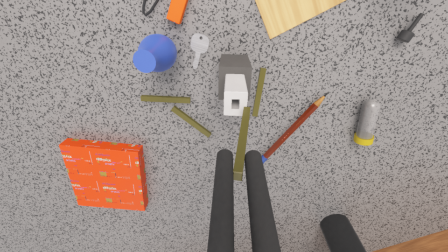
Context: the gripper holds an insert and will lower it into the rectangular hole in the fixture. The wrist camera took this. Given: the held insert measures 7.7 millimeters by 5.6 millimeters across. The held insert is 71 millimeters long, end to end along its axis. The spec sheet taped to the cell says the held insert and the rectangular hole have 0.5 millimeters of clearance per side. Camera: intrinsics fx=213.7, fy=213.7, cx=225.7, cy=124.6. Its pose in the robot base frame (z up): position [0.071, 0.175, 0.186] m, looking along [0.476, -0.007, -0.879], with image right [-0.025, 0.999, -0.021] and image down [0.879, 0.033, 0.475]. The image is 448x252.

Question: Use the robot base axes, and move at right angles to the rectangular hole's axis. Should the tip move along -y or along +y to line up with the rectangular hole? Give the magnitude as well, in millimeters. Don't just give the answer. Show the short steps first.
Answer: Move right ≈ -9.0 mm, along [-0.15, 0.99, 0.00]
Move to the far side ≈ -6.2 mm, along [0.99, 0.15, 0.00]
y: -9.0 × 0.99 + -6.2 × 0.15 = -9.8 mm
Answer: 9.8 mm -y

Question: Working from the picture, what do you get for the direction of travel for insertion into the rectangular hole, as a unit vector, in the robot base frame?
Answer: [0.00, 0.00, -1.00]

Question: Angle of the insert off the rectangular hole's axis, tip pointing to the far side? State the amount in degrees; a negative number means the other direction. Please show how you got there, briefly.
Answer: If it were straight, the insert would be seen about 25° from end-on
It's seen about 33° from end-on
Its rear end leans 33 - 25 = 8° to the far side, so its tip points to the near side
Answer: -8

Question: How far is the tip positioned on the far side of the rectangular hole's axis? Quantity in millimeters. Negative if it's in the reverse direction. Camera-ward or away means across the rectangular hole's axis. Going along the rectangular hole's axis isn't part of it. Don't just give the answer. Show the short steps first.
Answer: Tip at (246, 110), rectangular hole at (235, 104)
Gap along the axis ≈ 1.0 mm
Pushed straight in, it lands at (246, 109)
Its miss has a component of 6.8 px to the far side
Scale that way ≈ 1.09 px/mm
Offset = 6.8 / 1.09 = 6.2 mm
Answer: 6.2

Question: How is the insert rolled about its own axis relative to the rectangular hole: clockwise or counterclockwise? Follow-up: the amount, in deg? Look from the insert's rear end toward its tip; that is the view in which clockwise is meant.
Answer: Unclear from this view: somewhere between 12 deg clockwise and 16 deg counterclockwise. A closer look or another angle would help.

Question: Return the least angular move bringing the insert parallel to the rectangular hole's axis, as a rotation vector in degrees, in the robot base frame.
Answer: [-7, -9, 0]

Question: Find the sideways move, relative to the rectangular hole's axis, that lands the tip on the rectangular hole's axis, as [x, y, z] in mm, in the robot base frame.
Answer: [-4.8, -9.8, 0.0]

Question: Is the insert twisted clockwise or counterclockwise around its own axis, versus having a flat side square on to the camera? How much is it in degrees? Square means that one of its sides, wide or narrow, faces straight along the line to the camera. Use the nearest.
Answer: Unclear from this view: somewhere between 13 deg clockwise and 15 deg counterclockwise. A closer look or another angle would help.

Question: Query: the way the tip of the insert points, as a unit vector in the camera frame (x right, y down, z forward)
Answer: [0.15, -0.60, 0.79]

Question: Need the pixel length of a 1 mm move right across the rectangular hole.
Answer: 1.2

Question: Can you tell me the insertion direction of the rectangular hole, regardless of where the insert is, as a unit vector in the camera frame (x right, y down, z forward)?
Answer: [0.02, -0.48, 0.88]
